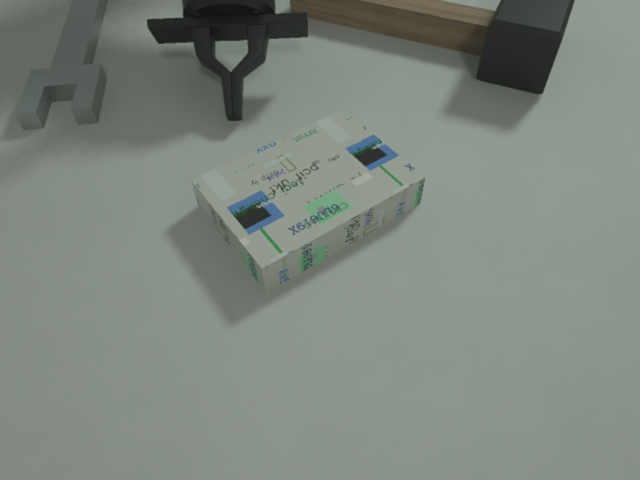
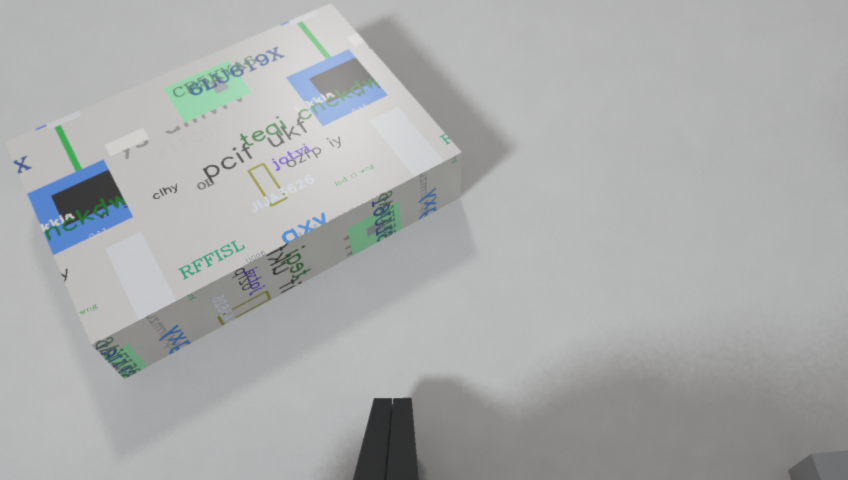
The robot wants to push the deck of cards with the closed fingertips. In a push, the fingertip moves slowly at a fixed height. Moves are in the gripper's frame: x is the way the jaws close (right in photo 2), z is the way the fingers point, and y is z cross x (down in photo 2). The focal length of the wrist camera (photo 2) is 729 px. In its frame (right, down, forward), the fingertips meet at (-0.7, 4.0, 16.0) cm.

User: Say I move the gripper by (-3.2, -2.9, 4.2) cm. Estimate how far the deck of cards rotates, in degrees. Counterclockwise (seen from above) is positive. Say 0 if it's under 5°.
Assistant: 0
